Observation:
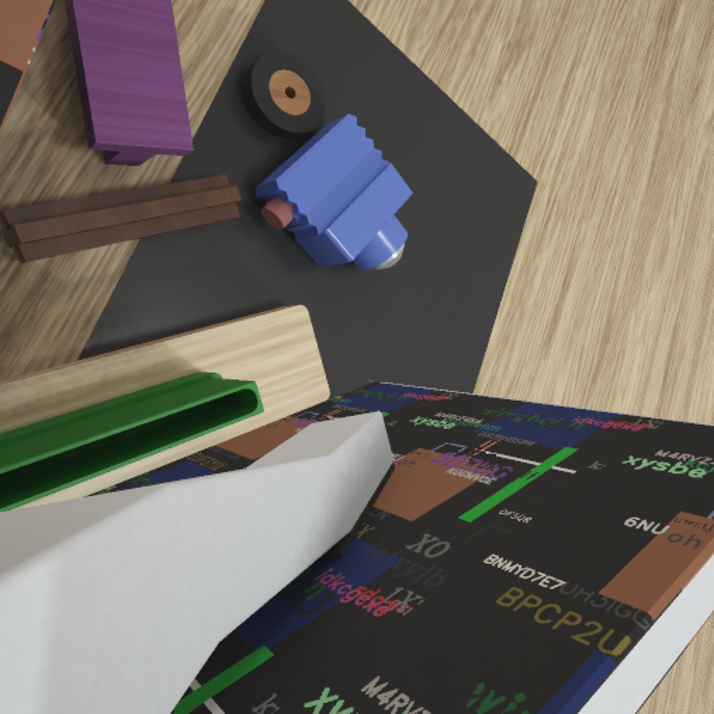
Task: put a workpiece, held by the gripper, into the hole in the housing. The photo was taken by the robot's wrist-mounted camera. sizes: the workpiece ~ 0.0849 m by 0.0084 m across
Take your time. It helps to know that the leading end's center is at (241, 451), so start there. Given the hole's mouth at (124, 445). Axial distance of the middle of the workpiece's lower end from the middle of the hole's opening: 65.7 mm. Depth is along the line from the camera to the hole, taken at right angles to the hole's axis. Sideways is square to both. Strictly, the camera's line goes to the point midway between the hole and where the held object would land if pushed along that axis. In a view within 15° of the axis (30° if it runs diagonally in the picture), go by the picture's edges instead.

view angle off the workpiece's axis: 24.5 degrees
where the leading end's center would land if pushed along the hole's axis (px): (153, 427)
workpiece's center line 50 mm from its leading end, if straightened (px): (354, 483)
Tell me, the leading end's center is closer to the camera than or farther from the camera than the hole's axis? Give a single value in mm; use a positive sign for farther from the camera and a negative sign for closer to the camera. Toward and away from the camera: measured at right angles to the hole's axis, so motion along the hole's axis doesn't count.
5.1
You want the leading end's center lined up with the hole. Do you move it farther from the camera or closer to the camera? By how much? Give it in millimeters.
closer, 5.1 mm
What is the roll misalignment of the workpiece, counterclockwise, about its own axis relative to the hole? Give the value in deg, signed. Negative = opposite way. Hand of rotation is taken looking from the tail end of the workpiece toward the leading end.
0.0
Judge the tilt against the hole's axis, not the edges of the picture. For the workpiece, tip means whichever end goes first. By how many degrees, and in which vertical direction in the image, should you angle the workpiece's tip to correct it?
2.1° down
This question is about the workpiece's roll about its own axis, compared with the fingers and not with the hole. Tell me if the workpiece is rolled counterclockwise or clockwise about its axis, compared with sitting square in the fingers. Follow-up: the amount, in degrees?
0.0 degrees
